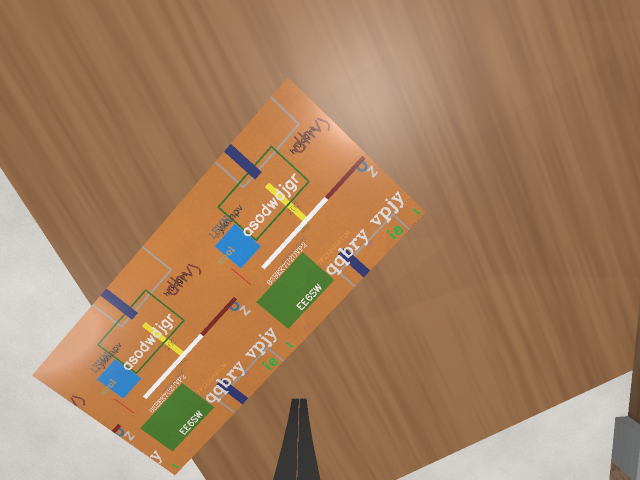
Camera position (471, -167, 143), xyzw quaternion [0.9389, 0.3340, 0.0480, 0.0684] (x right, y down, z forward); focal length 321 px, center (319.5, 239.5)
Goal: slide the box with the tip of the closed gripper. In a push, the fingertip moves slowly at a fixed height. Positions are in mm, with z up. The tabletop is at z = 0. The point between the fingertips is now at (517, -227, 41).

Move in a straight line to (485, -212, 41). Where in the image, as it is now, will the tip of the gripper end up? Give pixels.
(252, 318)

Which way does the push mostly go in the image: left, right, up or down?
up

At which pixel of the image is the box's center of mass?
(241, 274)

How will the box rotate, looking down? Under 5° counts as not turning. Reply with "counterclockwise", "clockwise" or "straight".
straight
